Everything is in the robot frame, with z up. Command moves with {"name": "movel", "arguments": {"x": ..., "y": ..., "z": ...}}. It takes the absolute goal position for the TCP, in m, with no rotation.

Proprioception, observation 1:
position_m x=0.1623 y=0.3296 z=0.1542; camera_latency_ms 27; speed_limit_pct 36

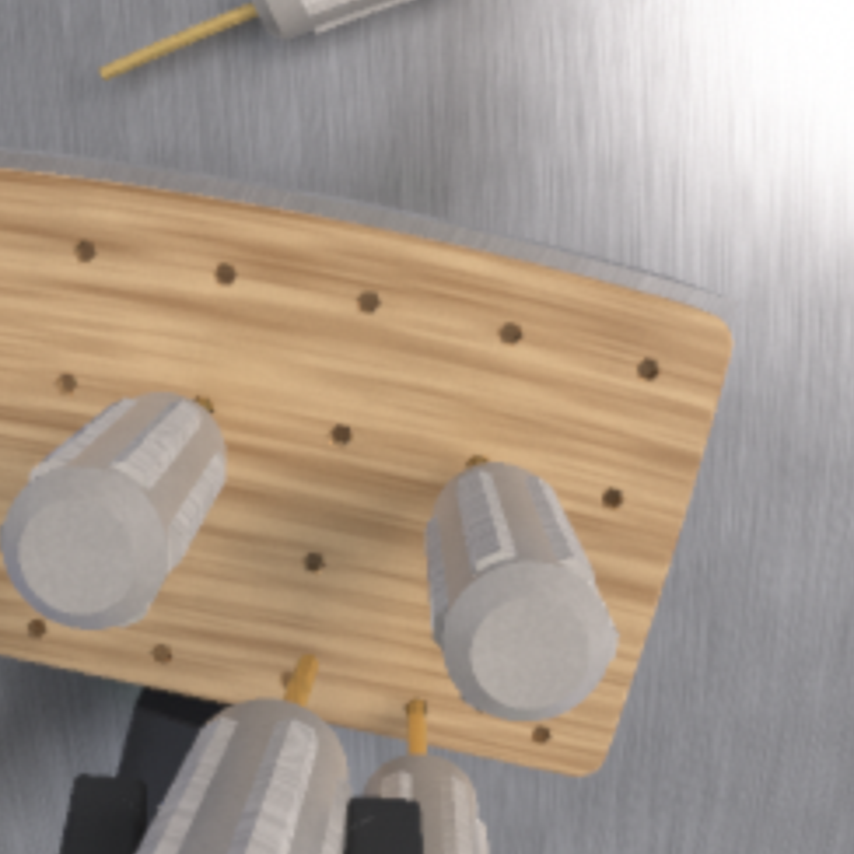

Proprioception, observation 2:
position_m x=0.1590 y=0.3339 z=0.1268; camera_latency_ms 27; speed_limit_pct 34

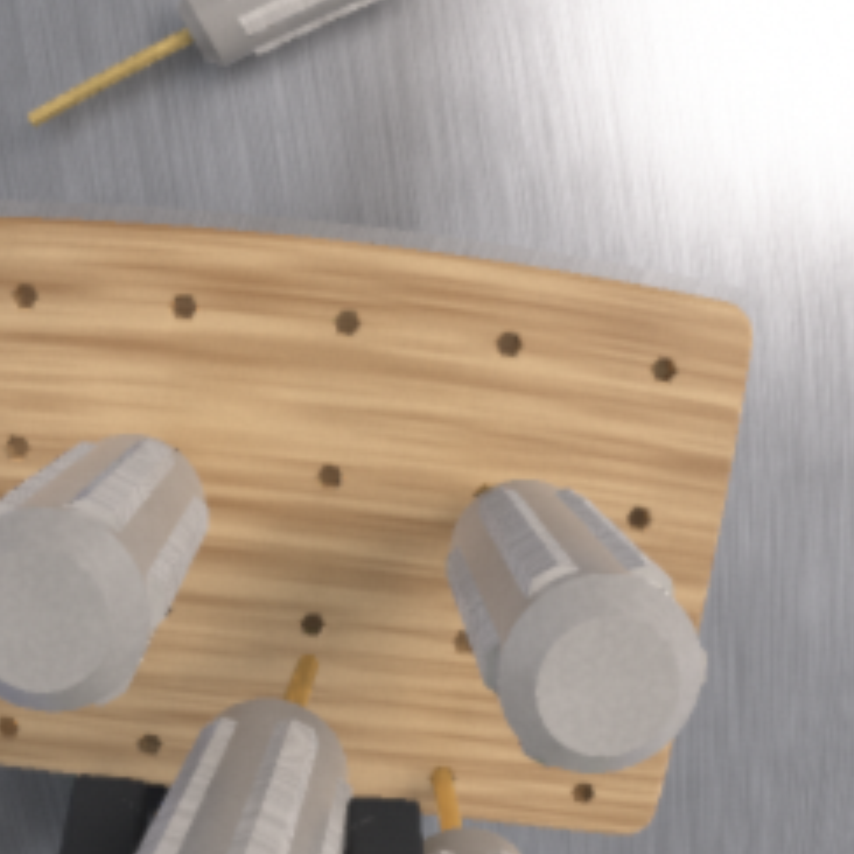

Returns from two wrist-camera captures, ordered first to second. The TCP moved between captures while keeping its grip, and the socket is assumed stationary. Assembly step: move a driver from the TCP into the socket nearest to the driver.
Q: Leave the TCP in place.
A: {"name": "movel", "arguments": {"x": 0.1590, "y": 0.3339, "z": 0.1268}}
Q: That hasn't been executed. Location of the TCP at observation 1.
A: x=0.1623 y=0.3296 z=0.1542
